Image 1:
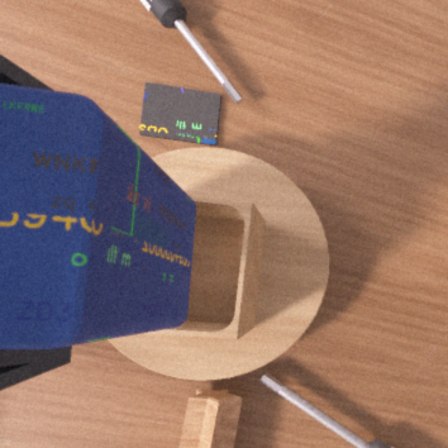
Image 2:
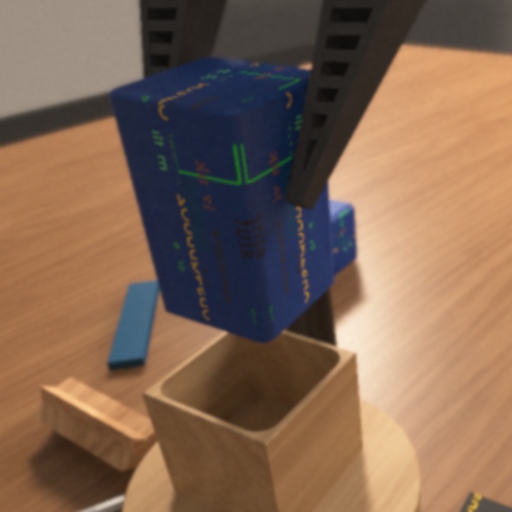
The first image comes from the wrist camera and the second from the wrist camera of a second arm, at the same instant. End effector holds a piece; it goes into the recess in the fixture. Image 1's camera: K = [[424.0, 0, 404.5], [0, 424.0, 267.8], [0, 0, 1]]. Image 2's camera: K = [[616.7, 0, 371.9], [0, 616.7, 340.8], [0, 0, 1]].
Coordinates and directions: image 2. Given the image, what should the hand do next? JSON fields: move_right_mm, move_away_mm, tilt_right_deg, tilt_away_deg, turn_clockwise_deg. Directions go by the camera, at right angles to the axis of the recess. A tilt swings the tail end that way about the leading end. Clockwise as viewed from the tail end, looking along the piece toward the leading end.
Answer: {"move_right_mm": -3.9, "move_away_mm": -4.3, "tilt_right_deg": -1, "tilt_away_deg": 3, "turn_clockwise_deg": 3}
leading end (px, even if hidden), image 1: (117, 257)
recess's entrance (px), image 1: (170, 263)
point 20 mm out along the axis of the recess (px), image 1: (147, 259)
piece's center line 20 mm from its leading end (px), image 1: (79, 247)
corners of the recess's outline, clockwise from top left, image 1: (106, 190), (246, 207), (232, 333), (87, 324)
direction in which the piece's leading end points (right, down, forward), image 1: [-0.24, 0.09, 0.97]
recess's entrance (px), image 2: (252, 372)
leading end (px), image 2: (252, 295)
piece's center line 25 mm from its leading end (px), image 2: (239, 214)
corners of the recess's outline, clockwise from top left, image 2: (150, 391), (243, 320), (348, 353), (264, 438)
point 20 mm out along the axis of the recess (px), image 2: (241, 315)
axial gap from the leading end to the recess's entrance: 0.023 m
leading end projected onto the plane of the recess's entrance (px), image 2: (263, 361)
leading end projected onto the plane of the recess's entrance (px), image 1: (150, 262)
